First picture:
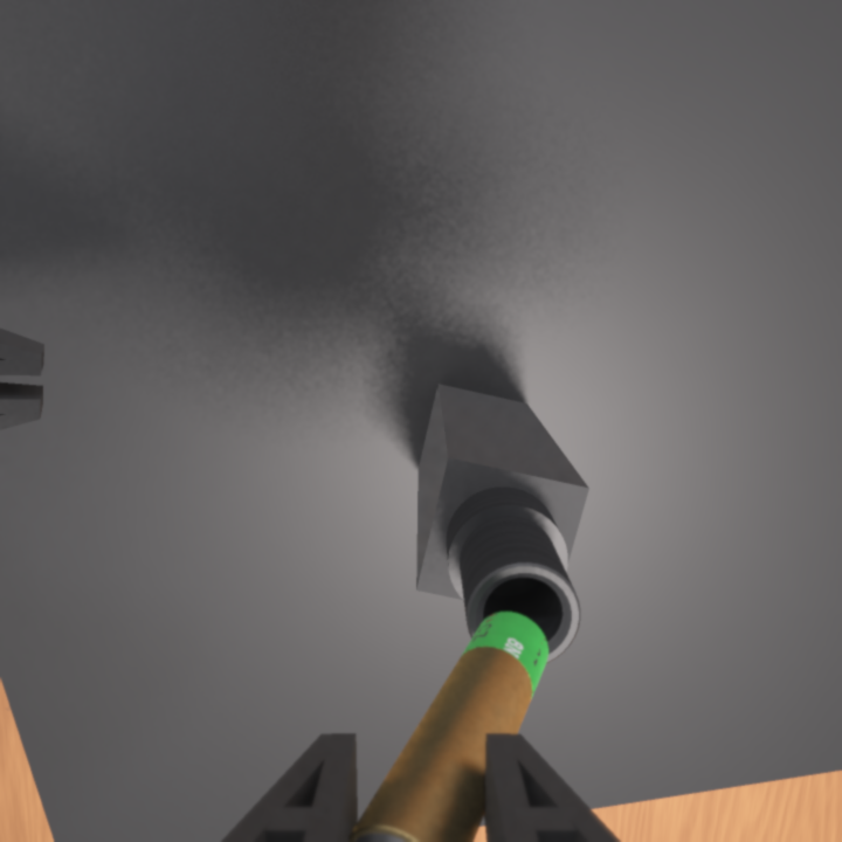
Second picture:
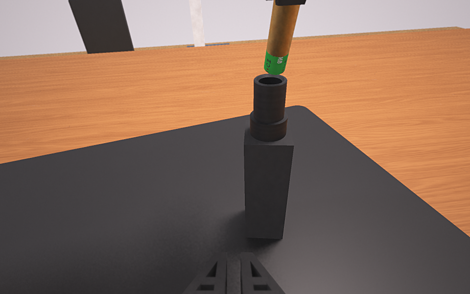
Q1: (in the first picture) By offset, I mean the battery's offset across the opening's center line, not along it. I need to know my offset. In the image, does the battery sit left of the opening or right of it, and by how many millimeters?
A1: Left of it, 3 mm
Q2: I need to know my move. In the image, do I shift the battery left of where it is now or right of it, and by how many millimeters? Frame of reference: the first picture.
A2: Right of it, 3 mm
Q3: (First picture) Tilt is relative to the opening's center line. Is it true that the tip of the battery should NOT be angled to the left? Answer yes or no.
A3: no
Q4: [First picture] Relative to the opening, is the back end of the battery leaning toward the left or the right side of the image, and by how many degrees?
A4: Toward the left side, 20 degrees
